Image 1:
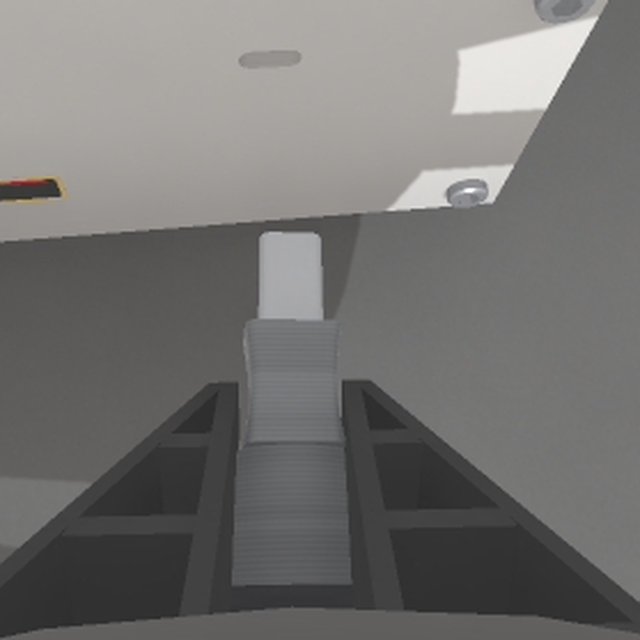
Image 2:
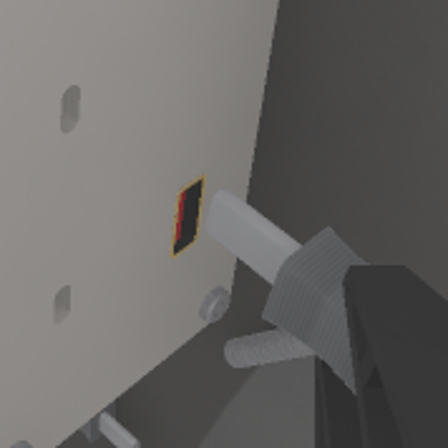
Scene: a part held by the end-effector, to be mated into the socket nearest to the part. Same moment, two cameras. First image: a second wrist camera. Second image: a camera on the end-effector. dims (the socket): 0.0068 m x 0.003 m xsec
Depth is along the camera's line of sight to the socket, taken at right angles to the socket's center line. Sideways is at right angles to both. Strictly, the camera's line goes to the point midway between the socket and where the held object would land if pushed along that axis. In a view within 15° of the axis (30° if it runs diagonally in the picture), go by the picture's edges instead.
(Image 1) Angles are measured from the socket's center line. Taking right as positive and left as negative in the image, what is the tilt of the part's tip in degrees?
6°

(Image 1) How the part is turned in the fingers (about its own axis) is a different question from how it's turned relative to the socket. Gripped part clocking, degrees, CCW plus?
-5°
